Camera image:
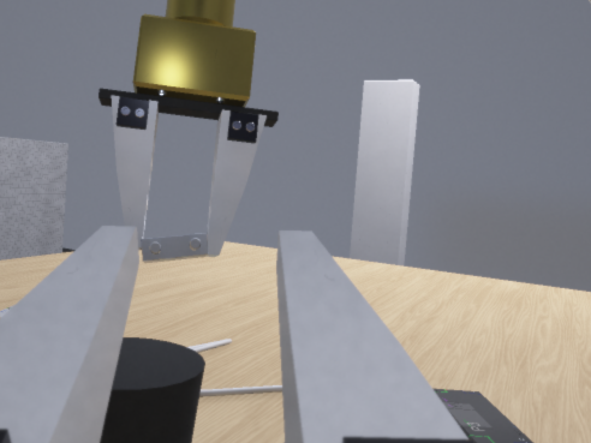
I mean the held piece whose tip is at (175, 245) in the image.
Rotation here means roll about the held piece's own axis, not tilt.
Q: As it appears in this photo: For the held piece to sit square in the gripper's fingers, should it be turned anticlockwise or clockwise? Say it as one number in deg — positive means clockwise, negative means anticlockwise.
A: 12
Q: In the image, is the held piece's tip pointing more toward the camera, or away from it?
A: Toward
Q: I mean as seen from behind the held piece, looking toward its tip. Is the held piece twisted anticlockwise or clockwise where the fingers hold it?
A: Clockwise
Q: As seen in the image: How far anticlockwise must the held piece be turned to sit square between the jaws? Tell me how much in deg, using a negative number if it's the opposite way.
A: -12
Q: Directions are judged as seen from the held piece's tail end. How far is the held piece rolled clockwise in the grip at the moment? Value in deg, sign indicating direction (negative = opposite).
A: 12
